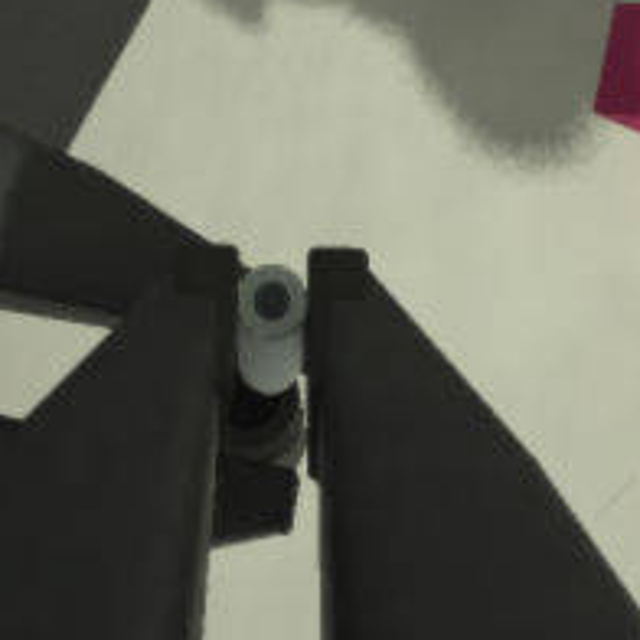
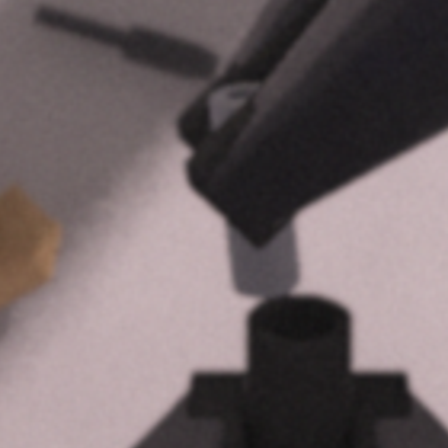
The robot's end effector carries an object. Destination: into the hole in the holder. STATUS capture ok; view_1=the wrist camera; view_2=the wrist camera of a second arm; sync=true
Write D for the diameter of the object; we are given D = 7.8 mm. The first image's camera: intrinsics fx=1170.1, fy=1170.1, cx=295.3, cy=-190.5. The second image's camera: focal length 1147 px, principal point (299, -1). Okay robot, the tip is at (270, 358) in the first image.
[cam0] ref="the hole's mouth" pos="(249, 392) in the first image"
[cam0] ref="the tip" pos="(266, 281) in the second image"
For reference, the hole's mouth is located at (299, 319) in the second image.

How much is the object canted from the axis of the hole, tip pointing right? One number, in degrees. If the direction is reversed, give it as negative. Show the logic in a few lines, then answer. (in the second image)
Tip at (266, 281)
20 mm back along its center line: (247, 110)
If it were straight, that would be at (265, 111)
The difference has a component of 18.1 px left
At about 9.36 px/mm, that's 18.1 / 9.36 = 1.9 mm
Its tail end leans asin(1.9 / 20) = 5° that way, so its tip points right
Answer: +5

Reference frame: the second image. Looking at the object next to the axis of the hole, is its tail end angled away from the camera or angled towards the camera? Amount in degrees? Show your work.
Tip at (266, 281)
20 mm back along its center line: (247, 110)
If it were straight, that would be at (265, 111)
The difference has a component of 2.5 px away from the camera
At about 3.24 px/mm, that's 2.5 / 3.24 = 0.8 mm
Its tail end leans asin(0.8 / 20) = 2° that way, so its tip points towards the camera
Answer: 2 degrees away

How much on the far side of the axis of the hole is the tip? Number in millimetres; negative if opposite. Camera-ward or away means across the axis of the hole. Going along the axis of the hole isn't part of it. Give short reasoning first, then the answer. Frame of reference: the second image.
Tip at (266, 281), hole at (299, 319)
Gap along the axis ≈ 3.5 mm
Pushed straight in, it lands at (266, 310)
Its miss has a component of 9.5 px away from the camera
Scale that way ≈ 4.67 px/mm
Offset = 9.5 / 4.67 = 2.0 mm
Answer: +2.0

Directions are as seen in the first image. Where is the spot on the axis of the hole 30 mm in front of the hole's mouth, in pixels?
(231, 344)

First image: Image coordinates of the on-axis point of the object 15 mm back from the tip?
(271, 320)

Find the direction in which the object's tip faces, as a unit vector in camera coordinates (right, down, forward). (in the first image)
[-0.03, 0.64, 0.77]

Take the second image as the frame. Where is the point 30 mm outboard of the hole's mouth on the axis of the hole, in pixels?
(299, 59)

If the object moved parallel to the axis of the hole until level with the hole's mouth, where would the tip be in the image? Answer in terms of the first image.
(271, 363)
